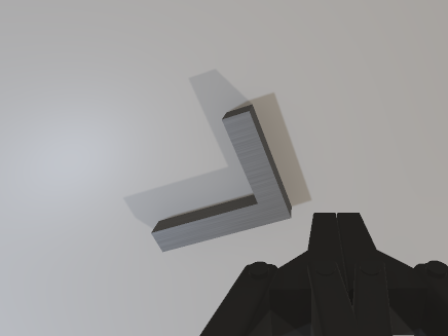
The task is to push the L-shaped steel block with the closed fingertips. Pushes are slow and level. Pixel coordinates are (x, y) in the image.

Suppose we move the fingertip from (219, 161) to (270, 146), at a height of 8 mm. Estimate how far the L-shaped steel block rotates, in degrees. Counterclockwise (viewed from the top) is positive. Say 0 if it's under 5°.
-21
